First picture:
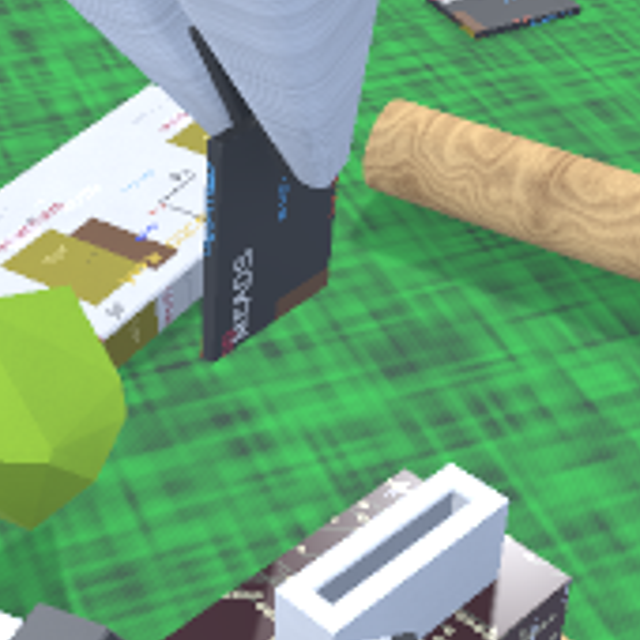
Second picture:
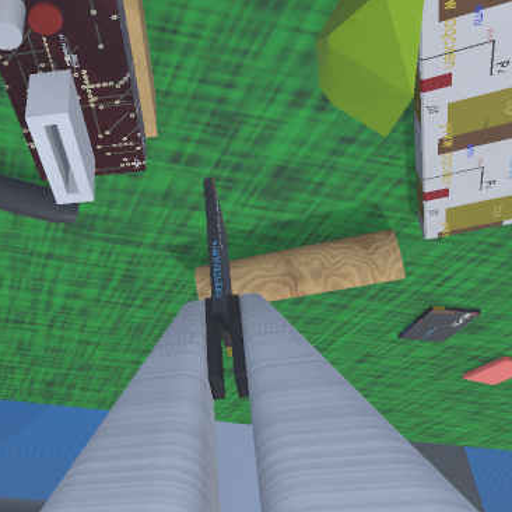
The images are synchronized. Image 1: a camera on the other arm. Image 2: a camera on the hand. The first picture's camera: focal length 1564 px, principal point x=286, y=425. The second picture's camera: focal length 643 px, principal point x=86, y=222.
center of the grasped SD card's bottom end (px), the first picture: x=266, y=321
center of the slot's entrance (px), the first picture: x=395, y=543
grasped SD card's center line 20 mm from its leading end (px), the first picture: x=274, y=191
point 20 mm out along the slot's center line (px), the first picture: x=405, y=417
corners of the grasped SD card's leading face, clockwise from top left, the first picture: x=200, y=358, x=315, y=280, x=327, y=286, x=212, y=365
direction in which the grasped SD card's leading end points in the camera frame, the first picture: [-0.06, 0.76, 0.64]
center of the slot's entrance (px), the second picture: x=62, y=162
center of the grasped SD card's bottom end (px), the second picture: x=215, y=207
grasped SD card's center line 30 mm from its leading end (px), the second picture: x=225, y=327
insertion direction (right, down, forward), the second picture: [0.03, -0.81, 0.58]
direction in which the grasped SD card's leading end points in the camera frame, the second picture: [0.04, -0.84, 0.54]
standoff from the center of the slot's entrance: 8.5 mm
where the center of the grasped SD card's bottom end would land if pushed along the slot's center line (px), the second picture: x=212, y=179
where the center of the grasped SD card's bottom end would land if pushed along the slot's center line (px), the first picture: x=266, y=370

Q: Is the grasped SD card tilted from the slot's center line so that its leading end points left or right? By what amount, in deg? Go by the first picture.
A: left, 3 degrees

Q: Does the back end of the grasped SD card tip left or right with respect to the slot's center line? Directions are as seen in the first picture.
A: right

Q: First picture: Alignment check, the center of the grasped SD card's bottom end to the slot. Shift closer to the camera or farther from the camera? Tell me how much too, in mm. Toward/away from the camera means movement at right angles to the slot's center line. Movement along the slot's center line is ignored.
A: closer, 32.1 mm

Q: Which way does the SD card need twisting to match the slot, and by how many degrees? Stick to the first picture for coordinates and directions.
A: Clockwise, 6°

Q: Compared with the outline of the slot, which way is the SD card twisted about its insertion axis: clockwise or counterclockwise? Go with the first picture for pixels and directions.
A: It's twisted counterclockwise.

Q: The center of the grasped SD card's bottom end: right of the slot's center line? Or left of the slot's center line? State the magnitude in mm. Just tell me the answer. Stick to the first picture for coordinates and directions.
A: left, 17.2 mm

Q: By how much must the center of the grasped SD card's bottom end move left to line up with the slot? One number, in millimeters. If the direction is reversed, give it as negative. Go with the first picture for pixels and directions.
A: -17.2

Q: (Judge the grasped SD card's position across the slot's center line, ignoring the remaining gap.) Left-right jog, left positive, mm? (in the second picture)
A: 35.5 mm

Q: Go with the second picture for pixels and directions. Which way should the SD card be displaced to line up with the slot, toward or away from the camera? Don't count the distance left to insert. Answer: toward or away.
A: toward

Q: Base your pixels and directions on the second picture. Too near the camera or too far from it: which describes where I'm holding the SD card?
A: Too far from it.
